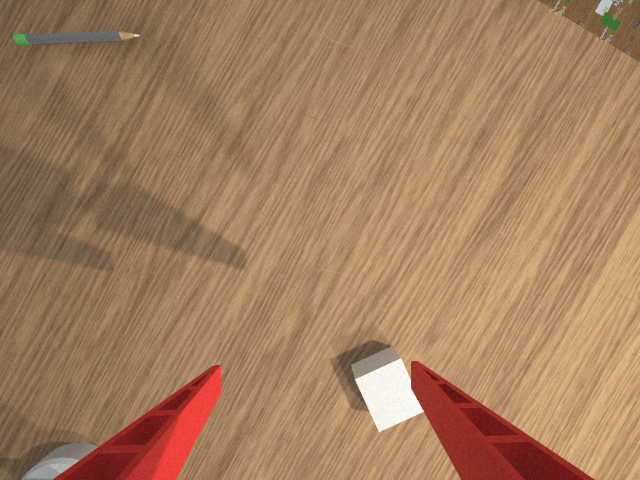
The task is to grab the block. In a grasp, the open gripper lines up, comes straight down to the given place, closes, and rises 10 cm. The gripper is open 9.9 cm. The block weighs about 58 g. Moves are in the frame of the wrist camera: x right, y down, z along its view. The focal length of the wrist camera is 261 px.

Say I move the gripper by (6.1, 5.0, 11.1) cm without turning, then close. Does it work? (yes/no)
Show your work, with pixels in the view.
Open fingertips: (330, 368) and (433, 366)
Their height above the table: 1.5 cm
Way in: clear.
The fingers overlap it by 1.1 cm from their tips.
Width at the pads: 5.1 cm
Once gripped, the pads press on it about 10° from head-on.
Weight: about 58 g
Center of mass: (386, 386), 2.0 cm horizontally from the middle of where it's gripped
The pads can hold that.
Answer: yes

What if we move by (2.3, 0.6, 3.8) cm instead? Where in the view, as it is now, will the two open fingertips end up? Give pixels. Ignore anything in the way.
(276, 357) and (424, 354)

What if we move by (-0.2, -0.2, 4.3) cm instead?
(242, 343) and (386, 340)
